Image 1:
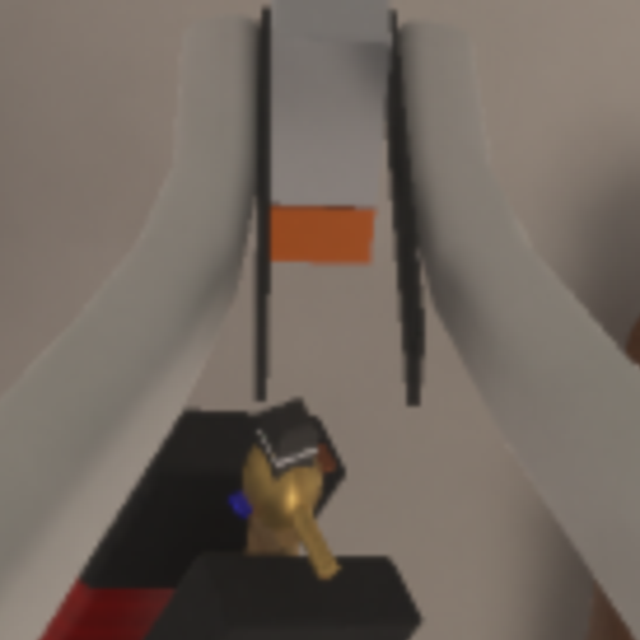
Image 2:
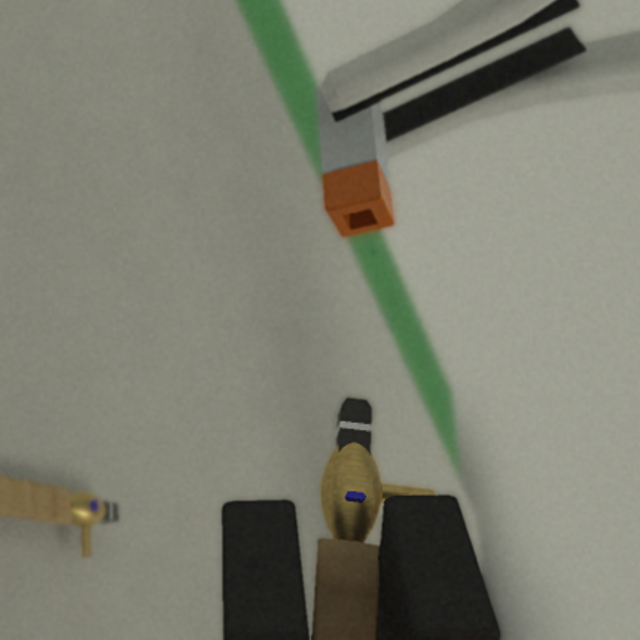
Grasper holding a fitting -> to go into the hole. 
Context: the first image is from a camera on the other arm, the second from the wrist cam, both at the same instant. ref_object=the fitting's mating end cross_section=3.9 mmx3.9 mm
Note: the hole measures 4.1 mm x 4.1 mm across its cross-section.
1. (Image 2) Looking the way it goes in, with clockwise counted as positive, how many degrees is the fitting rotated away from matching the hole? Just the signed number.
+25

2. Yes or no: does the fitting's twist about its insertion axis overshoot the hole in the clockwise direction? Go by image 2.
Yes

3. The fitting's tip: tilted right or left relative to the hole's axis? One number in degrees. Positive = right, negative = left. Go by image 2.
7

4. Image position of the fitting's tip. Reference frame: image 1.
(290, 415)

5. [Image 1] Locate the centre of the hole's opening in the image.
(315, 225)

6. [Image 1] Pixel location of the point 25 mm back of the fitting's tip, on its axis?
(272, 550)

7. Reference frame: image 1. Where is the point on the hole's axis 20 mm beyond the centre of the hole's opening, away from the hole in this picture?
(304, 385)

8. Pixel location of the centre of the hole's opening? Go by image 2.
(360, 219)

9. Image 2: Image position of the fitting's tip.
(355, 401)

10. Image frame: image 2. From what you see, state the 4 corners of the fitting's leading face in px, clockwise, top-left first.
(346, 396), (367, 399), (363, 406), (343, 404)

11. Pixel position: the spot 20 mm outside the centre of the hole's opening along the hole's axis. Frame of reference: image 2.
(372, 345)

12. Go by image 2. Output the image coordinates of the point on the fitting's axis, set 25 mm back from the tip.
(345, 609)

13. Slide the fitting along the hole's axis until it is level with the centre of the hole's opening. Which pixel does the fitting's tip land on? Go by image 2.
(341, 220)

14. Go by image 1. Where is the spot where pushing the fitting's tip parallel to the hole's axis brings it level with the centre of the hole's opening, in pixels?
(304, 199)
